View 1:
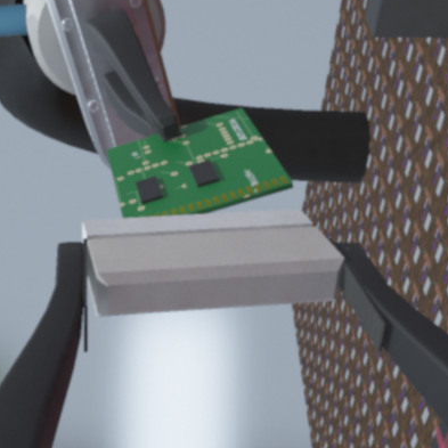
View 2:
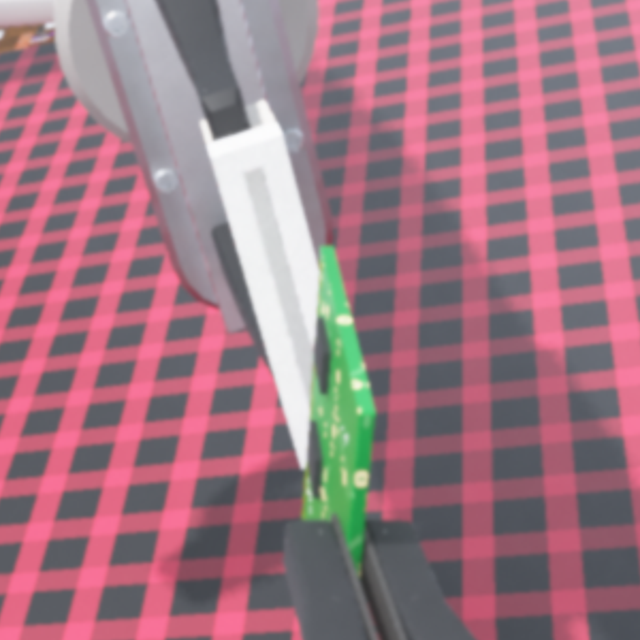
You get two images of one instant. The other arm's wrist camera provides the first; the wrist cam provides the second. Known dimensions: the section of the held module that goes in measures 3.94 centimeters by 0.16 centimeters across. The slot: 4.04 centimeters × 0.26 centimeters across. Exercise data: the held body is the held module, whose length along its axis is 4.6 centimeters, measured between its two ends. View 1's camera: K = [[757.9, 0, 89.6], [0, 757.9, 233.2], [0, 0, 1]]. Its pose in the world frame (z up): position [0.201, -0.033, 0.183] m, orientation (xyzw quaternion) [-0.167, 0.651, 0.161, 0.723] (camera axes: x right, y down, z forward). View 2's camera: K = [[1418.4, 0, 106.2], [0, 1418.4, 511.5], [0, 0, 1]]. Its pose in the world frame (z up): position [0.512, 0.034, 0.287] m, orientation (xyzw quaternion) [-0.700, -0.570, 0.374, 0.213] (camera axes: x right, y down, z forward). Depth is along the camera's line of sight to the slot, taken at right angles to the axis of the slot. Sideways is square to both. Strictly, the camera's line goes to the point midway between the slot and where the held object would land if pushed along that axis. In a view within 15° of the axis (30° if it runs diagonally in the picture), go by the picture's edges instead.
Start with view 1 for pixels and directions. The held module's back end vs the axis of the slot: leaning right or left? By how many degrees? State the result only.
Right, 5°
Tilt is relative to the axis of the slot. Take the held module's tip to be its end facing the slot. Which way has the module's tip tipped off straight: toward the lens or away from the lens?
Away from the lens, by 2°.
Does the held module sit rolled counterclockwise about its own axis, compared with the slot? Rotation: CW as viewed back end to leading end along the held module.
No
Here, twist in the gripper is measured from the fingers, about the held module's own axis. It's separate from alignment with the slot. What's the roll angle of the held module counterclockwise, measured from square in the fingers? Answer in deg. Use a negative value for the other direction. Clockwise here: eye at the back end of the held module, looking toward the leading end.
0
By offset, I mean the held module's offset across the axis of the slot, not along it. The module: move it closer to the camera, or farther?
Closer
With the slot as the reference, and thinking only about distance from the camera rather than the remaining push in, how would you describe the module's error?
Further from the camera than the target
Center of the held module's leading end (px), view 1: (209, 210)
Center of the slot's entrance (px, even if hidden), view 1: (191, 234)
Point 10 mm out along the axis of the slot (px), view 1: (180, 214)
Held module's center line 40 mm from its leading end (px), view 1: (178, 139)
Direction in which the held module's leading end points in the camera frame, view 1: [0.08, 0.51, -0.86]
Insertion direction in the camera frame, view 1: [0.13, 0.45, -0.89]
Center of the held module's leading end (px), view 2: (316, 388)
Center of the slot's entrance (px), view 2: (292, 310)
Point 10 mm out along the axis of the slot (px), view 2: (301, 335)
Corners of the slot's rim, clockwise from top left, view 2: (243, 173), (263, 167), (337, 436), (319, 441)
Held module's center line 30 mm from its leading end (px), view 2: (337, 503)
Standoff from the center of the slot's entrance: 11.5 mm
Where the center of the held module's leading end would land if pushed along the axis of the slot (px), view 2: (305, 357)
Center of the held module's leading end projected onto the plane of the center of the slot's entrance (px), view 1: (223, 232)
